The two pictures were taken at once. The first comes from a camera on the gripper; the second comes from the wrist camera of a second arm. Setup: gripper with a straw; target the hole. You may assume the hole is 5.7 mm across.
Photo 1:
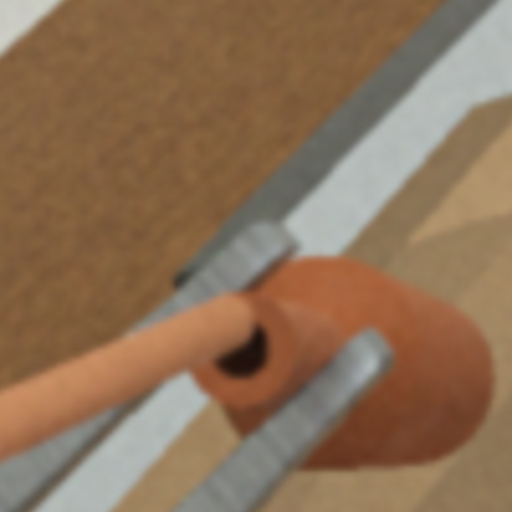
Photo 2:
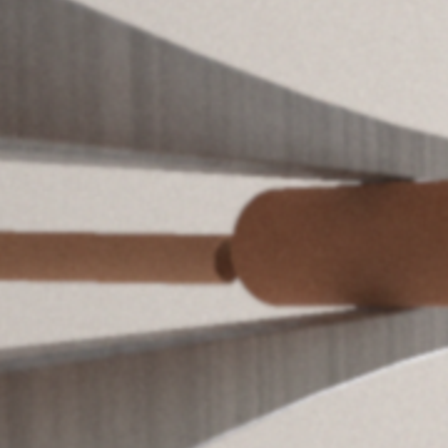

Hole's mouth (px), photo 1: (240, 348)
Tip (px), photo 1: (229, 321)
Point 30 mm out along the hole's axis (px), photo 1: (166, 334)
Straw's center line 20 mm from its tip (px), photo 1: (138, 363)
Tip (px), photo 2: (228, 259)
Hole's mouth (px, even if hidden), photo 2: (282, 247)
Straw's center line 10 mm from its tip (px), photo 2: (126, 258)
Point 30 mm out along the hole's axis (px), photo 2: (47, 253)
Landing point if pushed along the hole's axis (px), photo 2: (300, 258)
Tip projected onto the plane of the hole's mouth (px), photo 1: (248, 325)
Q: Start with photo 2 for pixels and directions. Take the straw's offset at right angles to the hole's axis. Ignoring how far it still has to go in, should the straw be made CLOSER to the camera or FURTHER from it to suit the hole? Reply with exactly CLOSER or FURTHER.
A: CLOSER
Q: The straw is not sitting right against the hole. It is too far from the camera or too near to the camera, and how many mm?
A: Too far from the camera, by 2.0 mm.
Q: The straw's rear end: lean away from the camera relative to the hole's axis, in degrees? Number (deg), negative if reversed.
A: -17
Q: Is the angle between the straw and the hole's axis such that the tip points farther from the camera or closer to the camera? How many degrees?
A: 17° farther
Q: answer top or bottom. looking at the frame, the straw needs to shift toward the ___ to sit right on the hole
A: top
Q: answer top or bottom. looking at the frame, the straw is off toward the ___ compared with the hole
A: bottom
